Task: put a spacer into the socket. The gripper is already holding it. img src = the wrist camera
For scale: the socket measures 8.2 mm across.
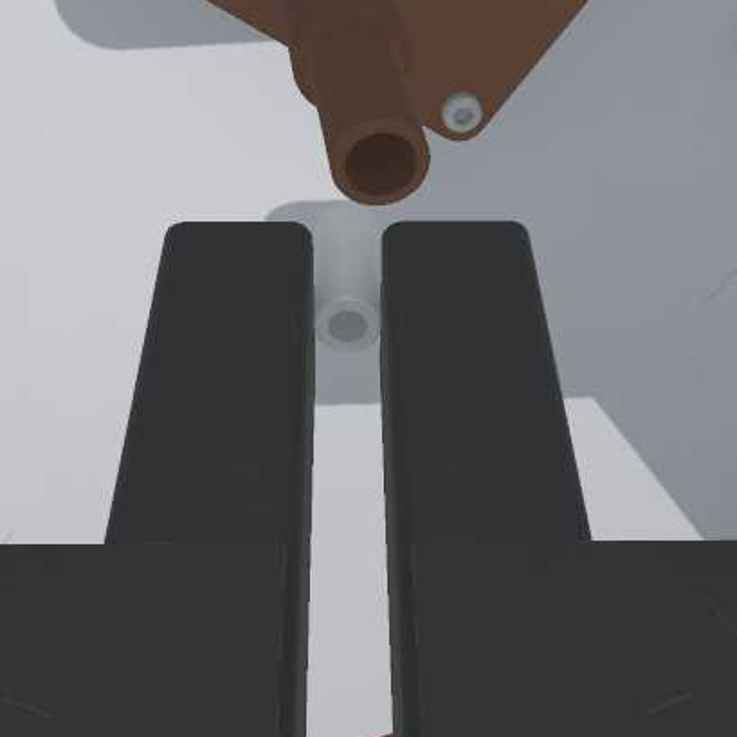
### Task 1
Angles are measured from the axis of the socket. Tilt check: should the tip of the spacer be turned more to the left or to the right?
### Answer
left

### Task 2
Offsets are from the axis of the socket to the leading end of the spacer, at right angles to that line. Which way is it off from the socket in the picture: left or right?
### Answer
Left

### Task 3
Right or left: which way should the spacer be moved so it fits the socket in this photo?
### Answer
right

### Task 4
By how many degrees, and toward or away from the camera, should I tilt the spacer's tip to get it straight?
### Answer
3.5 degrees, toward the camera.

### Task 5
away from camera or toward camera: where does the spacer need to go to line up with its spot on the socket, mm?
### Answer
away from camera, 3.3 mm
